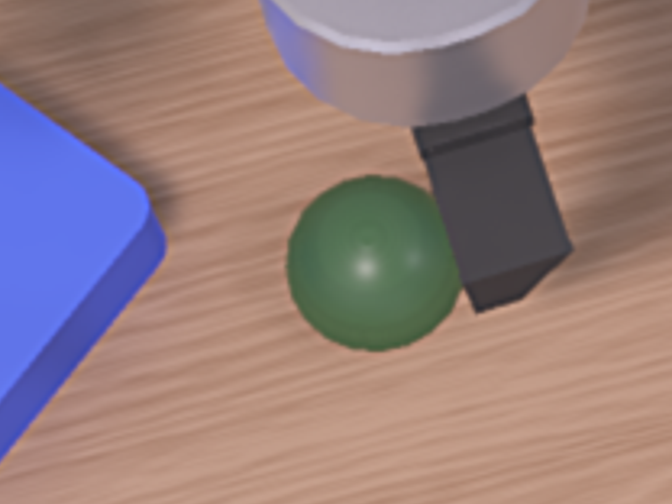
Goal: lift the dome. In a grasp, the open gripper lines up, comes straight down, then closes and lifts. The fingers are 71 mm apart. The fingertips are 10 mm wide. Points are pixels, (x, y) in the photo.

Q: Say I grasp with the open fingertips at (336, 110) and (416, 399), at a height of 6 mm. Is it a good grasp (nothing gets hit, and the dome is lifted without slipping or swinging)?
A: Yes.
